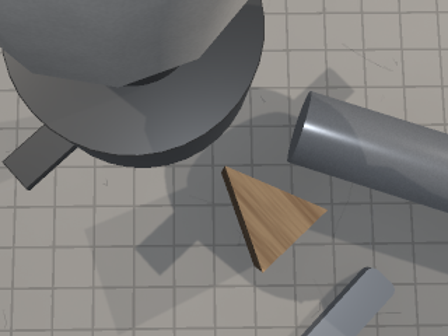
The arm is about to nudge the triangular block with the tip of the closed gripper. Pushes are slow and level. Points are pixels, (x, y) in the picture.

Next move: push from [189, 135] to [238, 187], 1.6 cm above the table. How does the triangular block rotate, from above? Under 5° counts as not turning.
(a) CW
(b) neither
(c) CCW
b
